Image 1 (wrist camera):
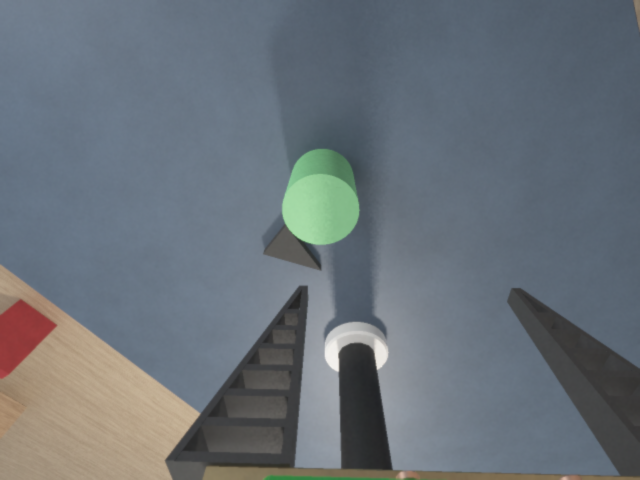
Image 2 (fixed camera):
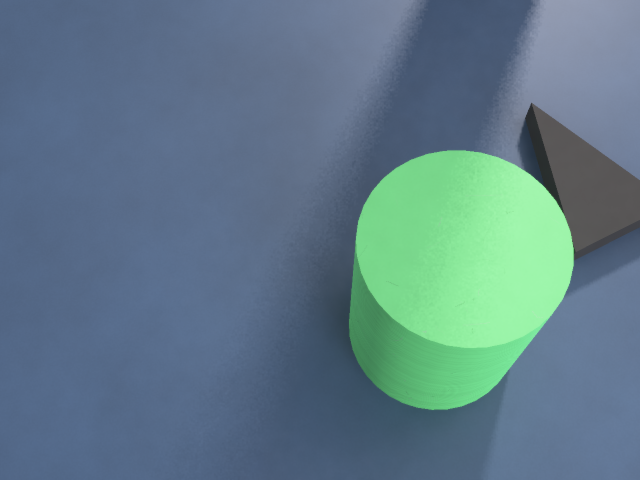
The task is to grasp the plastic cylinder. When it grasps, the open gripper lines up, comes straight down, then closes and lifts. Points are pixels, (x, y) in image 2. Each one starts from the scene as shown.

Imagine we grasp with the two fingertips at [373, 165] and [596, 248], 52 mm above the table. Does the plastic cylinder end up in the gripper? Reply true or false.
false

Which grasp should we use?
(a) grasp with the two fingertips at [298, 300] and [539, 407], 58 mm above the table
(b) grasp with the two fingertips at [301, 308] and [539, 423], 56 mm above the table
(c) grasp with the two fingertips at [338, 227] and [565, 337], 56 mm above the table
(c)

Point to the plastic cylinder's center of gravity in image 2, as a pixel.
[446, 290]

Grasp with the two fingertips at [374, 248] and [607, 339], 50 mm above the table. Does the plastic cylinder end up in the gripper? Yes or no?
No

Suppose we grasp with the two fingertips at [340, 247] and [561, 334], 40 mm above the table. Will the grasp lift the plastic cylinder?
Yes.

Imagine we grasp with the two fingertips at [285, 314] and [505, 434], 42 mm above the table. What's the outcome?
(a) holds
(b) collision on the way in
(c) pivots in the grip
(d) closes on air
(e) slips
e

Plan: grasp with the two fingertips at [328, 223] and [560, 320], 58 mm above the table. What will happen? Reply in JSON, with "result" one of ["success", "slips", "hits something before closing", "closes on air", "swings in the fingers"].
{"result": "success"}

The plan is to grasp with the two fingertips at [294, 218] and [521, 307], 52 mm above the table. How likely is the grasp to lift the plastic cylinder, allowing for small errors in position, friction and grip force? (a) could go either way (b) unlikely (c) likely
b
